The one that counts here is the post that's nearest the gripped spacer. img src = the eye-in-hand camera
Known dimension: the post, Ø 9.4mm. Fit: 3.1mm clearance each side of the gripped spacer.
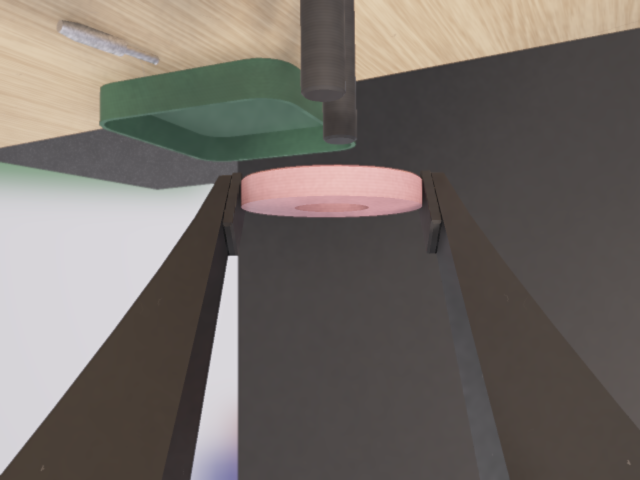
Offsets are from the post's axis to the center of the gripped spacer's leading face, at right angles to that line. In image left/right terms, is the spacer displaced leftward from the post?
No
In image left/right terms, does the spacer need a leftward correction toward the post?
Yes
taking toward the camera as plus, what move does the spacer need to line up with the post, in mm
+2.7 mm
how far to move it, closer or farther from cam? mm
closer, 2.7 mm
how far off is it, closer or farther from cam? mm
farther, 2.7 mm
